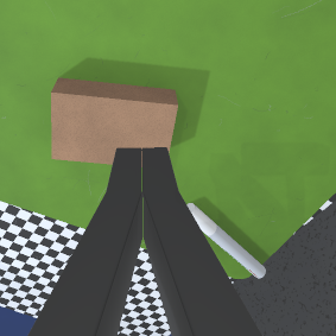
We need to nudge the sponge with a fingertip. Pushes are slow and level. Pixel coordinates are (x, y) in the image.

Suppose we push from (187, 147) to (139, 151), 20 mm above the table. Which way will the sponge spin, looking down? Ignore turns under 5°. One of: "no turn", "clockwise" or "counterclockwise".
clockwise
